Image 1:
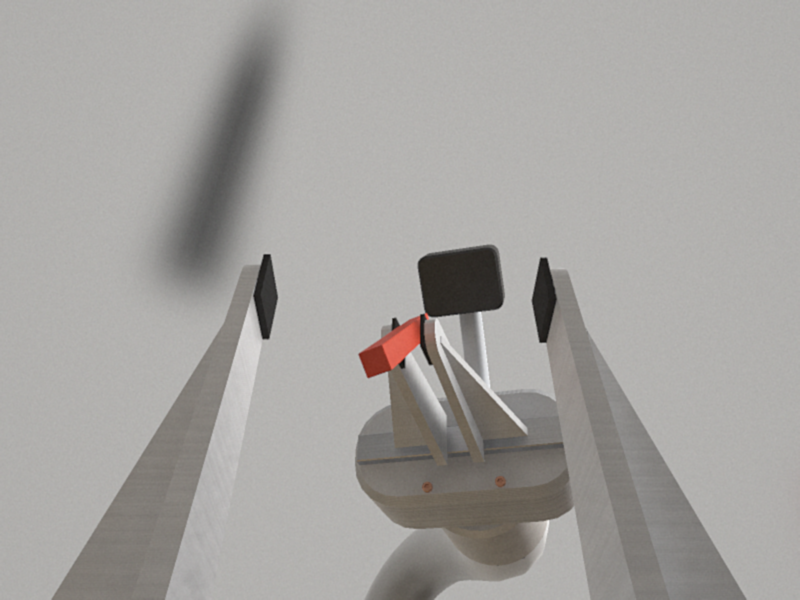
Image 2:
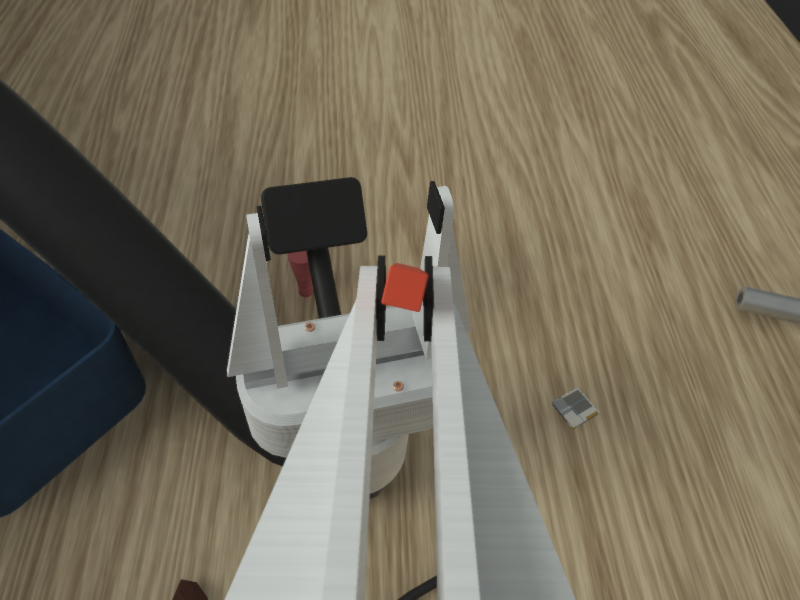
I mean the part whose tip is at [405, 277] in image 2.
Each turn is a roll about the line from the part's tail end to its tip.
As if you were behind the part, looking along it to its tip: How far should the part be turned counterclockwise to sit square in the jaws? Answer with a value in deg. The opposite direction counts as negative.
12.4
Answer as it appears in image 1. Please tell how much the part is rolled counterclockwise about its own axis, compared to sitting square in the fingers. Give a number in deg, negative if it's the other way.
12.4
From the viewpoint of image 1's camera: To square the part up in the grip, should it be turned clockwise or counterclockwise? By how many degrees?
Clockwise, 12.4°
